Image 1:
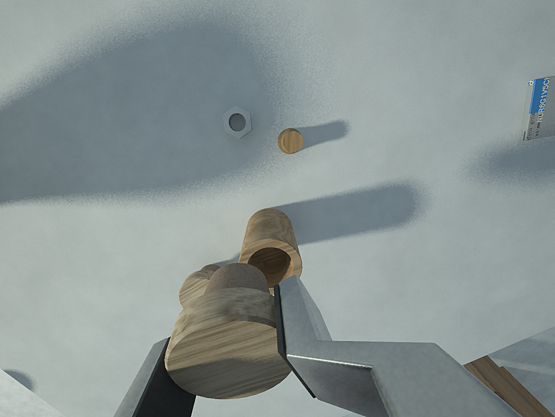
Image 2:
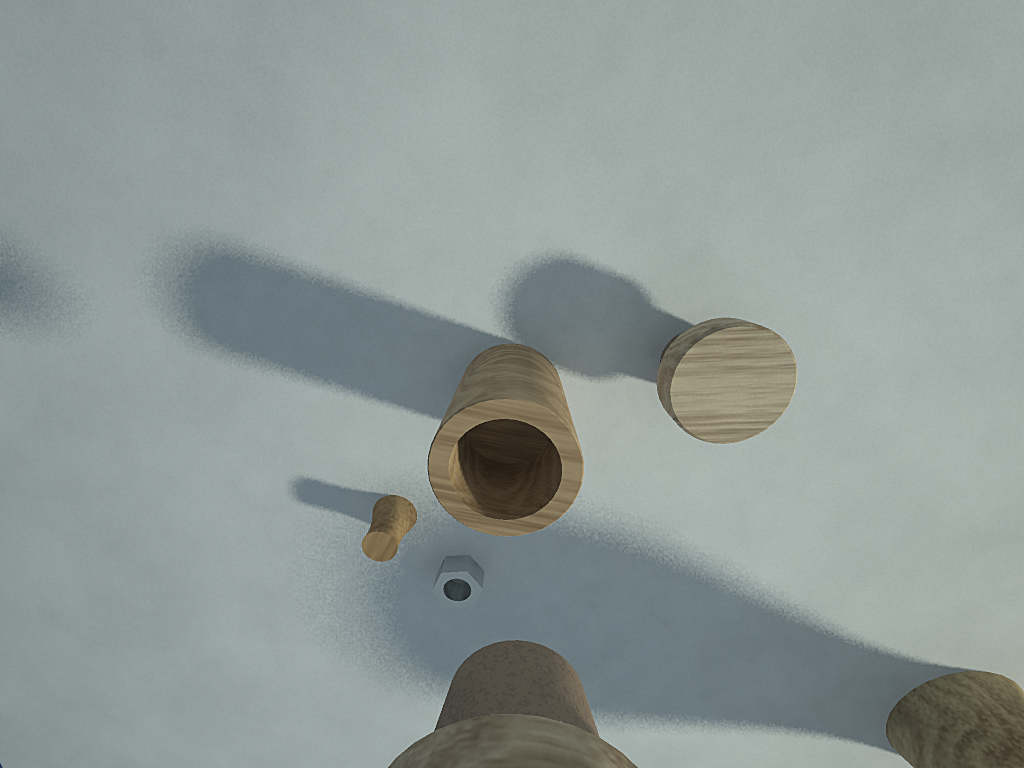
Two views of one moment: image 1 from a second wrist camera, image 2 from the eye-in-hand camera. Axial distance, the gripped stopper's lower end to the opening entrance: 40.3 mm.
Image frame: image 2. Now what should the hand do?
Tilt the gripped stopper's rear end 9° away from the camera, pivoting on its leading end. Move the gripped stopper 4.1 mm left and 22.1 mm toward the camera. Then slide it straight in.
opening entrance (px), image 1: (270, 268)
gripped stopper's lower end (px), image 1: (238, 285)
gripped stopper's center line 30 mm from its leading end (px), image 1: (234, 361)
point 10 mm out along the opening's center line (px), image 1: (270, 278)
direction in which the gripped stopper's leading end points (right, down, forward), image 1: [-0.11, -0.43, 0.90]
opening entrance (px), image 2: (505, 471)
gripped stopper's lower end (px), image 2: (516, 701)
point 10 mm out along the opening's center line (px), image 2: (503, 493)
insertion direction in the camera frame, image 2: [0.03, -0.30, 0.95]
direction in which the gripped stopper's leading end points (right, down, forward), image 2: [0.03, -0.14, 0.99]
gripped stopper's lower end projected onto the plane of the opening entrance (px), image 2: (518, 545)
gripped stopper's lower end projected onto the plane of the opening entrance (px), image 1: (246, 242)

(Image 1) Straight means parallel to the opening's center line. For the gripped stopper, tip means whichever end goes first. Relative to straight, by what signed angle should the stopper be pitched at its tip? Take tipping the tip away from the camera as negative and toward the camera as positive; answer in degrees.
-8°

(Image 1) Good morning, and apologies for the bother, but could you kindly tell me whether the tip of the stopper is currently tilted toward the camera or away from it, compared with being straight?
Toward
